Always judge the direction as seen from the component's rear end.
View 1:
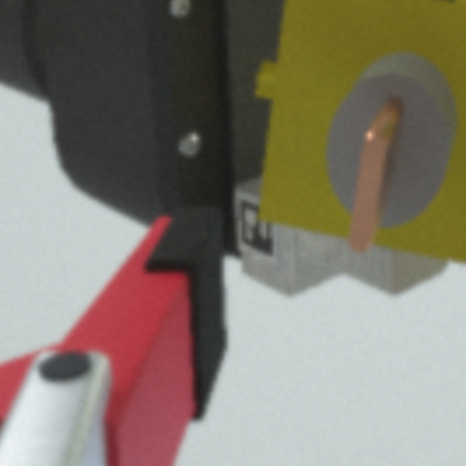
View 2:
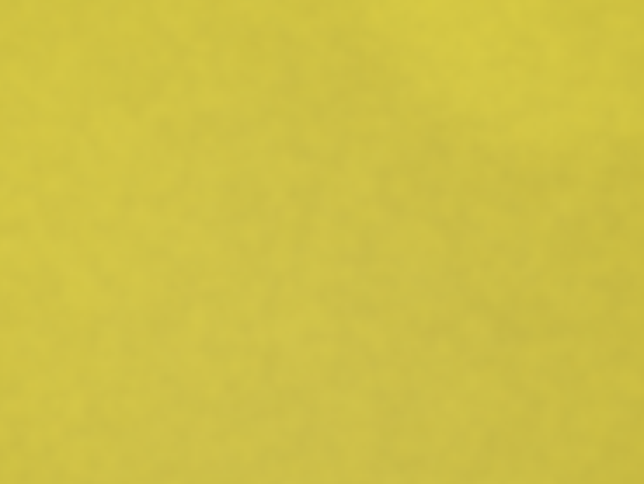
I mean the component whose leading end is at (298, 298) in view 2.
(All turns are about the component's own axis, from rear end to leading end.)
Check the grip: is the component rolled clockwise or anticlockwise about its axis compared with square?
anticlockwise
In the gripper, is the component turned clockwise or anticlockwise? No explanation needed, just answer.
anticlockwise
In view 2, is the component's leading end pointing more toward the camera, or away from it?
away
